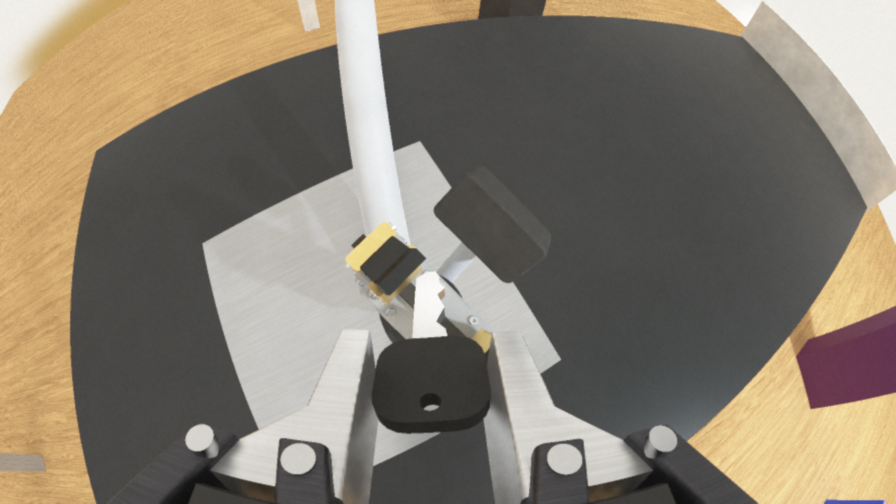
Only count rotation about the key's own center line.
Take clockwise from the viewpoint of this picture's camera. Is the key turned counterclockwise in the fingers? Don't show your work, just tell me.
yes

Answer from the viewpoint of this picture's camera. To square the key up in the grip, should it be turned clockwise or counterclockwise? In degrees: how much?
clockwise, 6 degrees
